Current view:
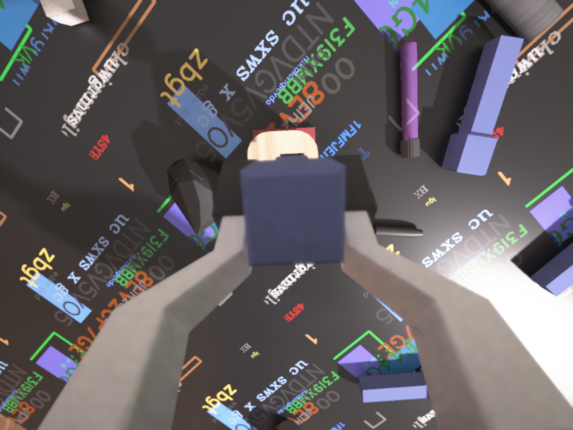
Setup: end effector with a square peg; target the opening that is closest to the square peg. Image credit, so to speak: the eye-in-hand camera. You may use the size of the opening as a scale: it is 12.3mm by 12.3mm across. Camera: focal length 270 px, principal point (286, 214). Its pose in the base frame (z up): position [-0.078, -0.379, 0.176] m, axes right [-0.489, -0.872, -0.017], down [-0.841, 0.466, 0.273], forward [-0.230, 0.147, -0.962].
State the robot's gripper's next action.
It's lined up and straight, so slide it straight in.
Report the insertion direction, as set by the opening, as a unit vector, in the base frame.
[0.00, 0.00, -1.00]
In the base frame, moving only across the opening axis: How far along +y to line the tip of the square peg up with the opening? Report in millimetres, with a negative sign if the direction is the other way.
0.0
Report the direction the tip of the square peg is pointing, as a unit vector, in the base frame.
[0.00, 0.00, -1.00]
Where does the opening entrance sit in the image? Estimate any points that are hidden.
(292, 166)
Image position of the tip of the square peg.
(292, 170)
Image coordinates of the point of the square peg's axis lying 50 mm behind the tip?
(293, 194)
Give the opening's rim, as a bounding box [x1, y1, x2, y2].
[278, 152, 305, 179]
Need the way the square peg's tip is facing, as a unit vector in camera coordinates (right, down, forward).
[0.02, -0.27, 0.96]
